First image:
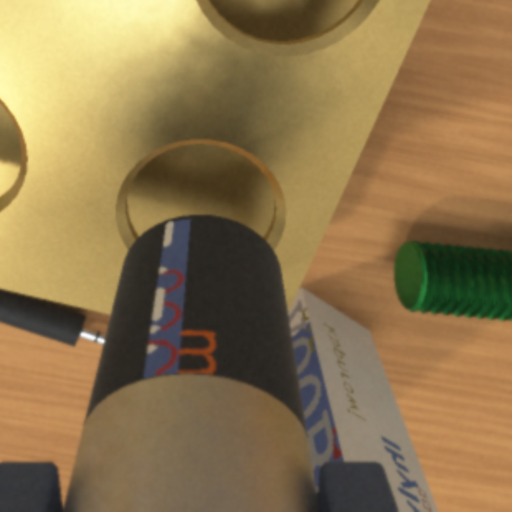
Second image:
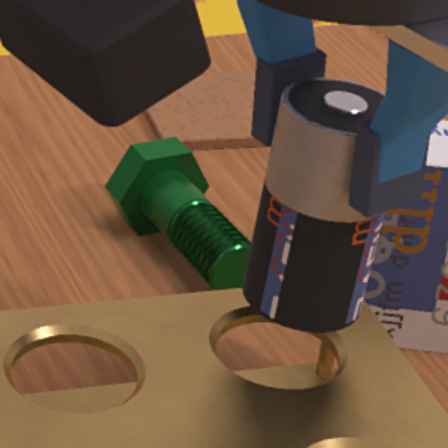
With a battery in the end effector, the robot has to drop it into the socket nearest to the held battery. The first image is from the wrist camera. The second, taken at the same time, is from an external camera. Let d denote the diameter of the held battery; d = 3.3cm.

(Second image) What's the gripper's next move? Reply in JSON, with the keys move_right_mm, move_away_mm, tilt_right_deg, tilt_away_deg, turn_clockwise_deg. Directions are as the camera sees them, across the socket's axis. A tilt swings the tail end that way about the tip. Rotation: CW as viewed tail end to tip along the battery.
{"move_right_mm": -4.1, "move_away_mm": -4.4, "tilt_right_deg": -3, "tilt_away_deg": -1, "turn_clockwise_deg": 0}
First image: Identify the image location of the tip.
(201, 278)
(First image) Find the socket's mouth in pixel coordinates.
(200, 216)
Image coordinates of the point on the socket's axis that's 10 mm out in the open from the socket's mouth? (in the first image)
(199, 243)
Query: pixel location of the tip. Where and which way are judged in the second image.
(300, 298)
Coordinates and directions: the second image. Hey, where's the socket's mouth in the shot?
(278, 345)
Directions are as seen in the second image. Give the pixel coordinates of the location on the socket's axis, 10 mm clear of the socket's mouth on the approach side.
(282, 316)
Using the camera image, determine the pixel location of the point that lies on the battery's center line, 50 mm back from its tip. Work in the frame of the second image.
(336, 142)
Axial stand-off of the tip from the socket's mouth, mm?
13.9 mm
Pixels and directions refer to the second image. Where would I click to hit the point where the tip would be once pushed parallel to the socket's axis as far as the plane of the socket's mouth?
(294, 339)
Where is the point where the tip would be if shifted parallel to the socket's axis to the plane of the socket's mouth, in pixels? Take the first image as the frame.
(202, 239)
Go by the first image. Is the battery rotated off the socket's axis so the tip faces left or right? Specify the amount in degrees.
Right, 1.0 degrees
